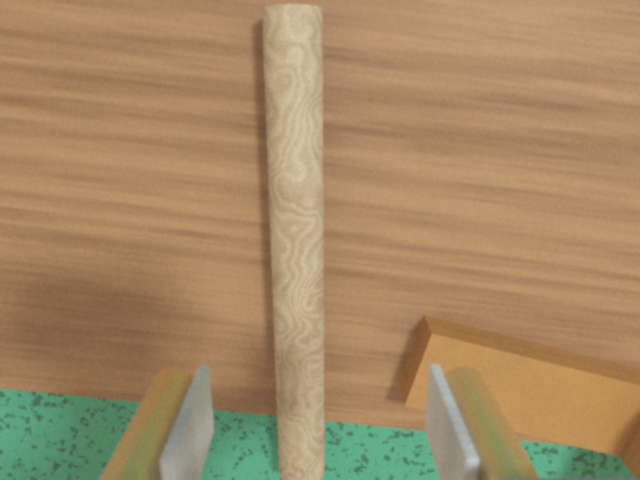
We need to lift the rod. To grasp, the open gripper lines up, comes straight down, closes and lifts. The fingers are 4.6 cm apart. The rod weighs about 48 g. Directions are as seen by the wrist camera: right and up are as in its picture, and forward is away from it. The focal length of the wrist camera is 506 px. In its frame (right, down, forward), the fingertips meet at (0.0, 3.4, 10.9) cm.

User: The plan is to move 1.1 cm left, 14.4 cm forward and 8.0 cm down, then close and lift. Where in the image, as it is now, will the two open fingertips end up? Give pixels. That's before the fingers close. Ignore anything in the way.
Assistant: (252, 467) and (344, 467)

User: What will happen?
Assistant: It's held firmly, and lifts cleanly.
